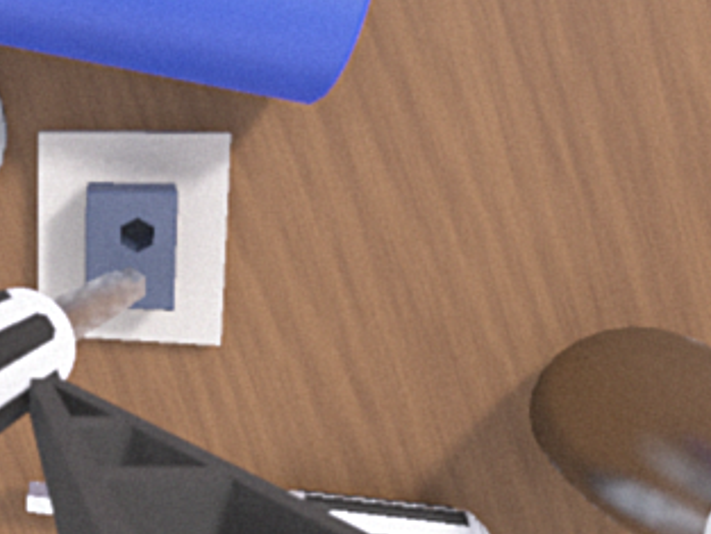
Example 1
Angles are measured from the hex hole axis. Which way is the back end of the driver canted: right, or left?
It's canted left.

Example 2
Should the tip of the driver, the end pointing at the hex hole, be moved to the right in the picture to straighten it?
No

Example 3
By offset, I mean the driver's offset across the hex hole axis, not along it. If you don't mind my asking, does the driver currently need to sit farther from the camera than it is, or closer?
closer

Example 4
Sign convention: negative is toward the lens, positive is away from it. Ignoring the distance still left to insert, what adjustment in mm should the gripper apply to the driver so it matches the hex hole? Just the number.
-8.8

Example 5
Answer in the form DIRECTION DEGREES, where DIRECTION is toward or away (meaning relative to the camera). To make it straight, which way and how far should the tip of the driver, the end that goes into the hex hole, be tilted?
toward 9

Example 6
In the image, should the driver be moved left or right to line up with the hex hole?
Right
